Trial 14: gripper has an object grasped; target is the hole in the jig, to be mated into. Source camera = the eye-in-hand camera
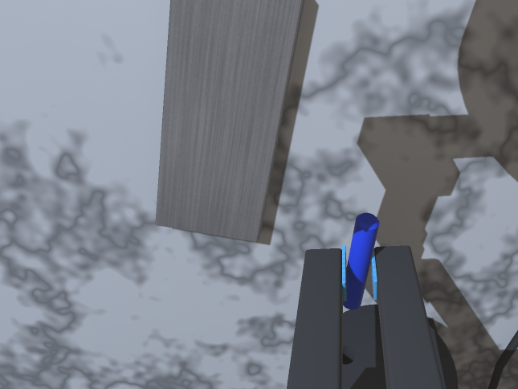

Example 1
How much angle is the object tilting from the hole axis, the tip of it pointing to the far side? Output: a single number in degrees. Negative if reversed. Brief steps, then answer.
If it were straight, the object would be seen about 43° from end-on
It's seen about 38° from end-on
Its back end leans 43 - 38 = 5° to the near side, so its tip points to the far side
Final answer: +5
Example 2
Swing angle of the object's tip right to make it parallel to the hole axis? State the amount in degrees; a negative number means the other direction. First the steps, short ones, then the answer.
Tip at (350,302)
30 mm back along its center line: (363,243)
If it were straight, that would be at (351,236)
The difference has a component of 11.0 px right
At about 2.88 px/mm, that's 11.0 / 2.88 = 3.8 mm
Its back end leans asin(3.8 / 30) = 7° that way, so its tip points left
Final answer: +7
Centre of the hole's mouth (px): (345,354)
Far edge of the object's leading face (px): (350,295)
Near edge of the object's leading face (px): (350,308)
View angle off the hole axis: 37°
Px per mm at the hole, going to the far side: 2.4
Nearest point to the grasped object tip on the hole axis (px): (346,302)
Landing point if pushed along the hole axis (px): (349,353)
